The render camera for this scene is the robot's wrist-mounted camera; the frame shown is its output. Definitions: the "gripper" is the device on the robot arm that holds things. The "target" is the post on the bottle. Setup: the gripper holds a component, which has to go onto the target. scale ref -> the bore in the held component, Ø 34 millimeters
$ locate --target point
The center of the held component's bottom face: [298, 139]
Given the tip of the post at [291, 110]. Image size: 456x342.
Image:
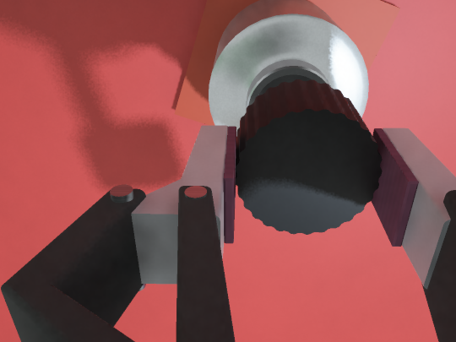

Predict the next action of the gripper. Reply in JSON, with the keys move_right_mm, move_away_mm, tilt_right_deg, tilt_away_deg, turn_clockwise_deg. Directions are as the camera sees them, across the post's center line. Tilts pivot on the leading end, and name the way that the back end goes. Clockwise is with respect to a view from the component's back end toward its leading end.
{"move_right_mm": -0.1, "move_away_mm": -0.2, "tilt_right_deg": 0, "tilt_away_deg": 0, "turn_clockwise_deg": 0}
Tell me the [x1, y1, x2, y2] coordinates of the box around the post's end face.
[248, 68, 334, 148]
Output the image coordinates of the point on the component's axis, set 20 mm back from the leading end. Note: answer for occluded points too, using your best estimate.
[306, 171]
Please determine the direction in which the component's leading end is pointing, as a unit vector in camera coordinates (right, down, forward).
[0.02, -0.52, 0.86]
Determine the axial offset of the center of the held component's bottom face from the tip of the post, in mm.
24.7 mm
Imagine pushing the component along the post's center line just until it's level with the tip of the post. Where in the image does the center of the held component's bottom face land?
[291, 111]
